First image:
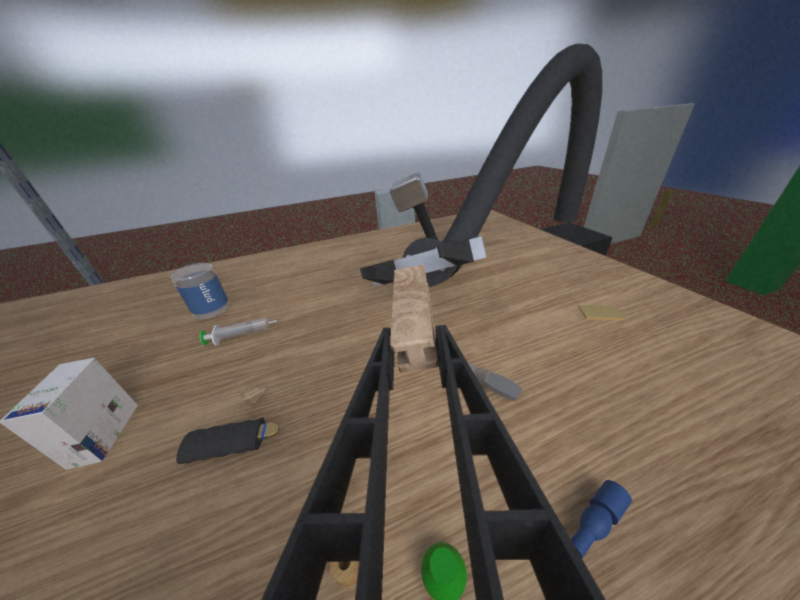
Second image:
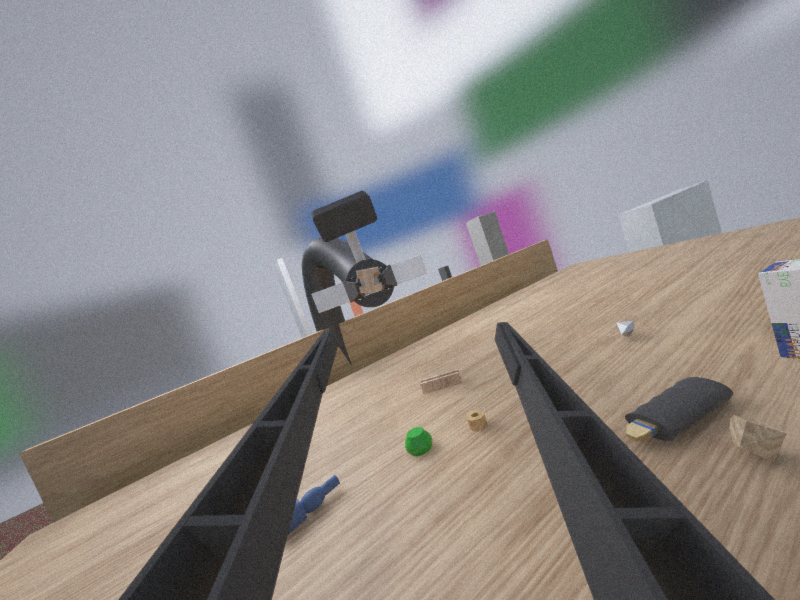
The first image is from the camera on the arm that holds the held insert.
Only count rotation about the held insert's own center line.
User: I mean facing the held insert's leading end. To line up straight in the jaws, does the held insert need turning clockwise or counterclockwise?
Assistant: counterclockwise
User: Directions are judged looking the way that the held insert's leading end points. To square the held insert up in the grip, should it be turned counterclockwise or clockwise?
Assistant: clockwise
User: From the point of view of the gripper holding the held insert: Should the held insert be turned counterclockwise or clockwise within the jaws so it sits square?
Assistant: clockwise
